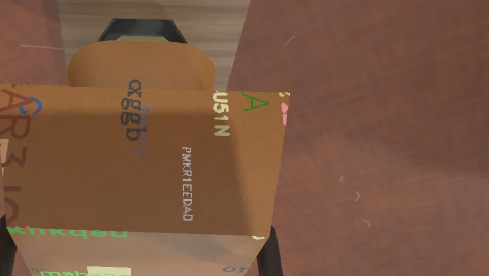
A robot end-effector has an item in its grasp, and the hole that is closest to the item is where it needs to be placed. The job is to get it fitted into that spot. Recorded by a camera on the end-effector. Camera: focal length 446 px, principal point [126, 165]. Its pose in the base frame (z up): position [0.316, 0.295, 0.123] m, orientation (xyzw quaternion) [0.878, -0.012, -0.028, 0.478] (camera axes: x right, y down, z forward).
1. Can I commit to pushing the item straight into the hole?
Yes. It's lined up and straight, so guide it straight in.
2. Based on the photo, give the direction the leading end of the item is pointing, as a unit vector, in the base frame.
[0.00, 0.00, -1.00]
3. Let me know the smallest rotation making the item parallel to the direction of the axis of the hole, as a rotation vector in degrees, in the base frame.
[0, 0, 0]
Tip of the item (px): [141, 62]
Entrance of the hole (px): [141, 56]
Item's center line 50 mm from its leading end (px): [136, 235]
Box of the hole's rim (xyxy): [94, 21, 188, 86]
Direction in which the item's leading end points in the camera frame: [0.04, -0.84, 0.54]
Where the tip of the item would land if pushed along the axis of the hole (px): [141, 56]
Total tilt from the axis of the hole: 0.0°
